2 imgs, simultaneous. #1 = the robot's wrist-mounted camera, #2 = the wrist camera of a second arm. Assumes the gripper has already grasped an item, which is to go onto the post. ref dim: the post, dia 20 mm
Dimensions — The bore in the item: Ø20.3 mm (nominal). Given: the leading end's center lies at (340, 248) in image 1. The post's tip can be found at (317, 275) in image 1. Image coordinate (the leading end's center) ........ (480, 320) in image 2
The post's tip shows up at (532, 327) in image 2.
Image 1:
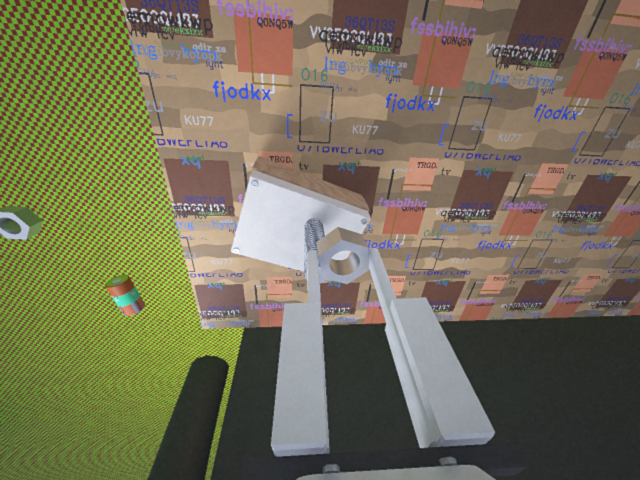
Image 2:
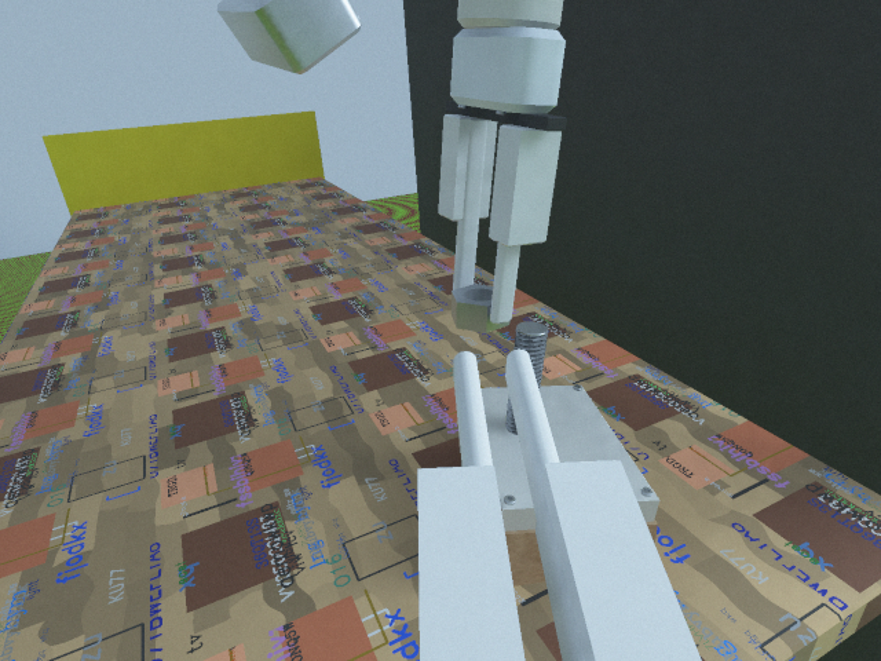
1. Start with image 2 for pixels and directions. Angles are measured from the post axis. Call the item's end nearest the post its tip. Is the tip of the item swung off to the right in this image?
Yes.
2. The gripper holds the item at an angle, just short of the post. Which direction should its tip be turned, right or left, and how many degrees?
Left, 3 degrees
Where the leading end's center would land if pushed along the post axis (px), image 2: (479, 324)
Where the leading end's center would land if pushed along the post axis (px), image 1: (340, 246)
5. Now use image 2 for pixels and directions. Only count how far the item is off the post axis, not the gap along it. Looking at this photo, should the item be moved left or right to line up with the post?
It should be moved right.
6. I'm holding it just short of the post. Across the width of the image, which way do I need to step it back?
To the right.
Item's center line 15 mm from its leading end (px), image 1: (344, 261)
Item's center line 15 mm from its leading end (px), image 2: (480, 297)
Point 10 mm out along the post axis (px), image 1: (317, 284)
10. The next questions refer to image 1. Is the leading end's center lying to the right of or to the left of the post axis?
Right
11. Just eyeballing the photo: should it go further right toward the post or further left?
It should go further left.
